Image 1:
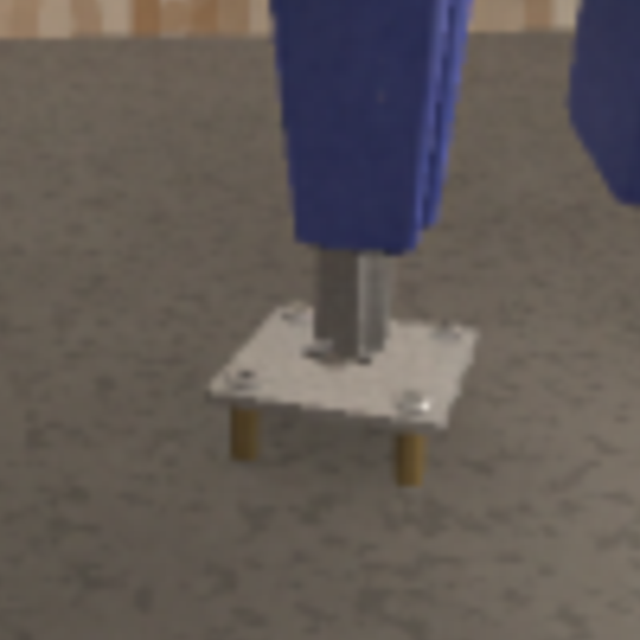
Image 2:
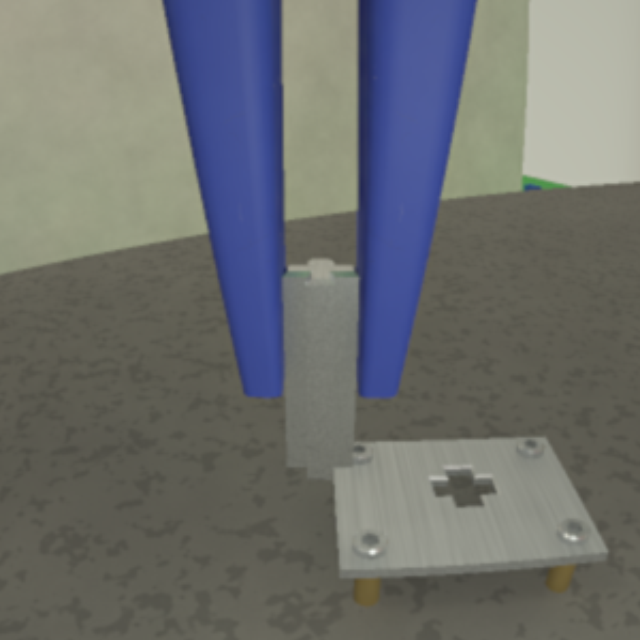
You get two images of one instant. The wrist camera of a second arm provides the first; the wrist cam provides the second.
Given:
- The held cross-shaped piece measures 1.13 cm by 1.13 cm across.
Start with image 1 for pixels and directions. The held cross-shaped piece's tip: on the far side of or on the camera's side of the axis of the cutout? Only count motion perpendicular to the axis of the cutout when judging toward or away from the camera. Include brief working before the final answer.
Image 1: tip at (352, 346), cutout at (335, 354)
Image 2: tip at (319, 463), cutout at (464, 485)
Let g be the gap along the axis, d the offset away from image 1's camera, and s the offset to the right in image 1
s ≈ 2.7 mm
In image 1 it looks 1.4 mm out along the axis: 0.94 g + 0.33 d = 1.4
In image 2 it looks -25.4 mm across the axis (right is positive): 0.88 d + 0.48 s = -25.4
Solving: g = 12.1 mm, d = -30.3 mm
Final answer: Camera's side

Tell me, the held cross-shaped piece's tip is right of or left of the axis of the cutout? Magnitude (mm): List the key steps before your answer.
Tip at (352, 346), cutout at (335, 354)
Gap along the axis ≈ 12.3 mm
Pushed straight in, it lands at (349, 419)
Its miss has a component of 16.1 px right
Scale that way ≈ 5.89 px/mm
Offset = 16.1 / 5.89 = 2.7 mm
Final answer: Right, 2.7 mm
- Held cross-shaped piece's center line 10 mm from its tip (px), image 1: (354, 285)
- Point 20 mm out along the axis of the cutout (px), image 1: (339, 248)
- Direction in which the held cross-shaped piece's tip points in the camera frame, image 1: [0.00, 0.98, 0.17]
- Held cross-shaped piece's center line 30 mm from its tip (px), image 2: (320, 302)
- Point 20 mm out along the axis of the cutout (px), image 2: (476, 399)
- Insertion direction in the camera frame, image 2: [0.02, 0.90, 0.44]
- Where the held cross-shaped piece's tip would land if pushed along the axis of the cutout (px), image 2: (319, 517)
